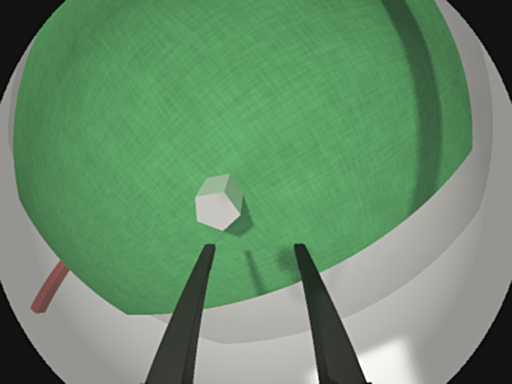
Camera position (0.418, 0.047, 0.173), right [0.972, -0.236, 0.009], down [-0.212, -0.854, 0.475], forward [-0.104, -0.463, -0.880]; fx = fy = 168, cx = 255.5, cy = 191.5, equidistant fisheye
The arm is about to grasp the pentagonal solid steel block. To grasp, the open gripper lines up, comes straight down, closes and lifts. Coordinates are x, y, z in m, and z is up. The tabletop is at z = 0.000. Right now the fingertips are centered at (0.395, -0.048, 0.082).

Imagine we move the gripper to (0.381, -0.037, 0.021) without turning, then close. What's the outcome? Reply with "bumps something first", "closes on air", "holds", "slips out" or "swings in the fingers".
bumps something first

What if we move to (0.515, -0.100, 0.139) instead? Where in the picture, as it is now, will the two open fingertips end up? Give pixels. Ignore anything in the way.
(378, 303) and (421, 283)

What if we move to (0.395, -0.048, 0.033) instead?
(224, 211) and (285, 210)

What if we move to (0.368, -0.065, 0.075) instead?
(197, 255) and (264, 257)

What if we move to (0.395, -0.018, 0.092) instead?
(195, 225) and (292, 225)
